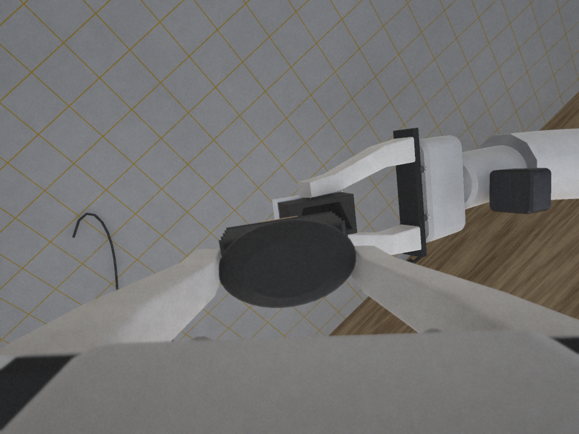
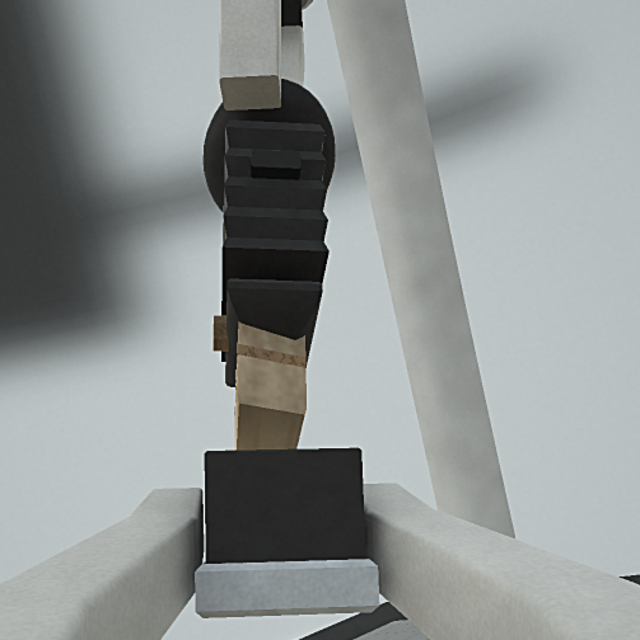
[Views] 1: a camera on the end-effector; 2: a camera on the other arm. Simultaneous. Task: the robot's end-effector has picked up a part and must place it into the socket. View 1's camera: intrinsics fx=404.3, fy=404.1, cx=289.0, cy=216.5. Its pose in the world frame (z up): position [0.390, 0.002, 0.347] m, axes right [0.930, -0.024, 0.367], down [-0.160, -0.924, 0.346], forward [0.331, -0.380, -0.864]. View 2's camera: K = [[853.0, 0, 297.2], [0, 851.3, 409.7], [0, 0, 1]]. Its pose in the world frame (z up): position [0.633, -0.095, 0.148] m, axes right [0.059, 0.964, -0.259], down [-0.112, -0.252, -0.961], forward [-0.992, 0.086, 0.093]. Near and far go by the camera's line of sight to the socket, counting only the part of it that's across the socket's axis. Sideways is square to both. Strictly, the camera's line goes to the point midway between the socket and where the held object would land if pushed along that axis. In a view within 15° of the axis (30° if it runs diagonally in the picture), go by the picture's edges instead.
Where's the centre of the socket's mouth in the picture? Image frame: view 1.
(323, 219)

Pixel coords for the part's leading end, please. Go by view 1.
(280, 231)

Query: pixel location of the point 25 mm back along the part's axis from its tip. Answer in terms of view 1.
(282, 240)

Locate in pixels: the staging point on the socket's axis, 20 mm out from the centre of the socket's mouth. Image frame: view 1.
(338, 224)

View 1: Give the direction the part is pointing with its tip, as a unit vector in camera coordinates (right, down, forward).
[-0.06, -0.13, 0.99]

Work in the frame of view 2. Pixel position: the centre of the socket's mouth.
(276, 460)

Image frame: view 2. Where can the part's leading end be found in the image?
(269, 432)

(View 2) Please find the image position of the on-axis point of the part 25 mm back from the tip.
(269, 327)

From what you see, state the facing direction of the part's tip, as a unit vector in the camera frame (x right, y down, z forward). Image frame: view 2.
[0.01, 0.92, -0.40]

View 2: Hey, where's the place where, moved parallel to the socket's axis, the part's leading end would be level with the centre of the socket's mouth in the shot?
(270, 472)

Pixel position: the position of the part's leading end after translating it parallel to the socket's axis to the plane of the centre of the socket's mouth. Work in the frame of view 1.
(275, 228)

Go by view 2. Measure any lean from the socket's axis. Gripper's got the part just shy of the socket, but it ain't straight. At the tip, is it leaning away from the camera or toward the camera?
Toward

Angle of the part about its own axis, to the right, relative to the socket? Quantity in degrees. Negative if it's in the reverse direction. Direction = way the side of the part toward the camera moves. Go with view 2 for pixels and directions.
+1

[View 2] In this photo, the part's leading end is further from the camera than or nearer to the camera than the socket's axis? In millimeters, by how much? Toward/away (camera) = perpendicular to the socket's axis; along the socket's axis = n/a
Further, 28.8 mm

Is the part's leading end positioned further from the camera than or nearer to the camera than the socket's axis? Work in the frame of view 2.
Further

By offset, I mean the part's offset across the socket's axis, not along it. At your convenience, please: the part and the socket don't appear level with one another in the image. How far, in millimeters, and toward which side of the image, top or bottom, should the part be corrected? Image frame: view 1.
Toward the top, 14.8 mm

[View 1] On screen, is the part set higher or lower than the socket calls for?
lower
